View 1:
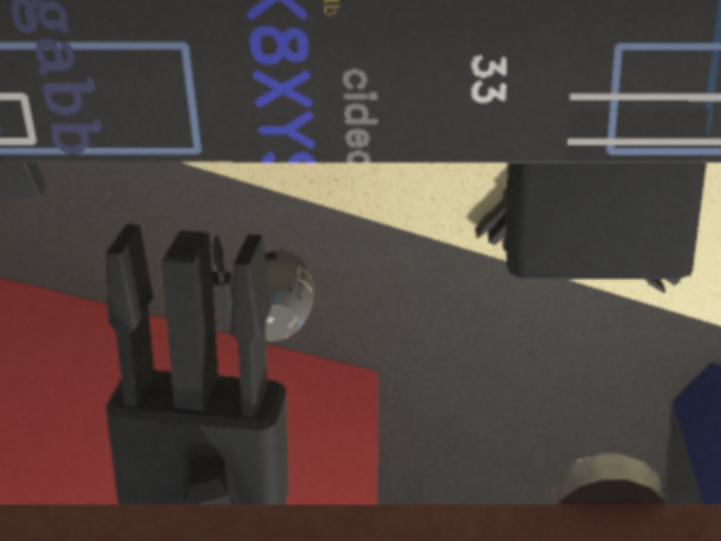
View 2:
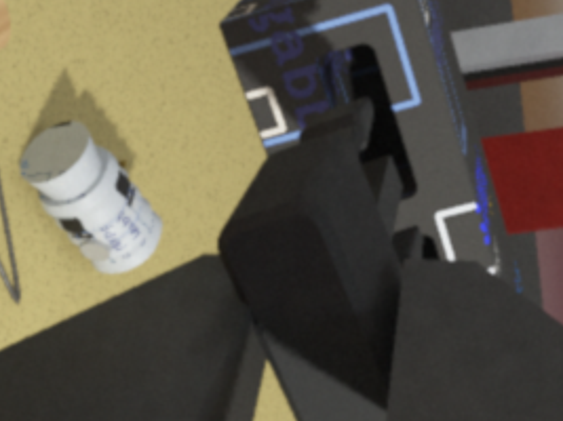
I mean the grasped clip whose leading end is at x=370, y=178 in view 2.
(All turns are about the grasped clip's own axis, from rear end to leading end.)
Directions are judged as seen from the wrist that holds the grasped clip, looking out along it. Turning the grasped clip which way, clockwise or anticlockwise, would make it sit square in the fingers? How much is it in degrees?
Clockwise, 21 degrees
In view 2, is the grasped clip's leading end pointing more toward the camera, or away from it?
Away
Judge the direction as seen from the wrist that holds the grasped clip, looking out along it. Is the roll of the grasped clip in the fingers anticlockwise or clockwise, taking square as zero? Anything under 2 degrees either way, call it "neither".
Anticlockwise
